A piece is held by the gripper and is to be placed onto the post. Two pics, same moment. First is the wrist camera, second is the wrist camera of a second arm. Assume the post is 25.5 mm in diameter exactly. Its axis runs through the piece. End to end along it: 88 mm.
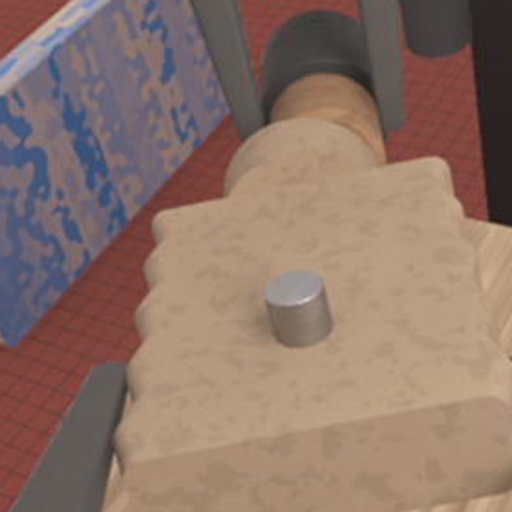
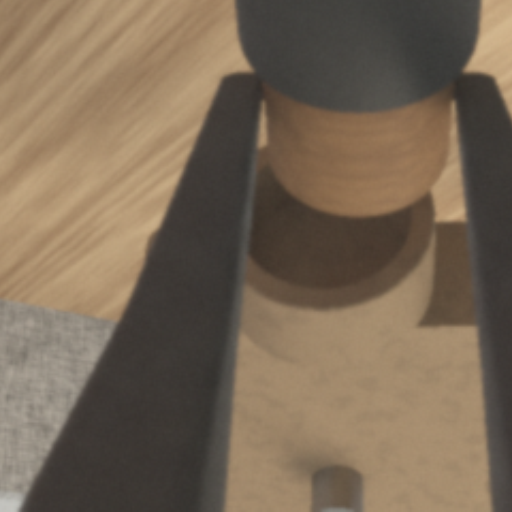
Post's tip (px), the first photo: [327, 166]
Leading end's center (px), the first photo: [303, 191]
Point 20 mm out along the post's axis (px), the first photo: [329, 208]
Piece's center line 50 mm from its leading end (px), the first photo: [312, 325]
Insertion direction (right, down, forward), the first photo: [-0.02, -0.49, 0.87]
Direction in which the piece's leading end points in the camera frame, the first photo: [-0.05, -0.50, 0.86]
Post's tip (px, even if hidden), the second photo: [358, 152]
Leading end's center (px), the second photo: [324, 213]
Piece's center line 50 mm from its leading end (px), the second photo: [335, 386]
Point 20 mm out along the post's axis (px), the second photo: [358, 237]
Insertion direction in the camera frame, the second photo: [0.00, -0.74, -0.67]
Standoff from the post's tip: 12 mm
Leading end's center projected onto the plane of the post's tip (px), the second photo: [323, 158]
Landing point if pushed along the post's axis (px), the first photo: [303, 166]
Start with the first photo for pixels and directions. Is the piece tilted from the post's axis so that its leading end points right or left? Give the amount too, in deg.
Left, 1°
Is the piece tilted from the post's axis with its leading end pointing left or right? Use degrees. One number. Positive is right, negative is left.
-1
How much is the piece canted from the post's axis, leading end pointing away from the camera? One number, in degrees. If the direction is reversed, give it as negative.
-1
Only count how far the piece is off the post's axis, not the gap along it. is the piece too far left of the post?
yes
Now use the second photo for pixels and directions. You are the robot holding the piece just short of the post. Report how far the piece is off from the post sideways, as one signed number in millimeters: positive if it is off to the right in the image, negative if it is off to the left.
-5 mm
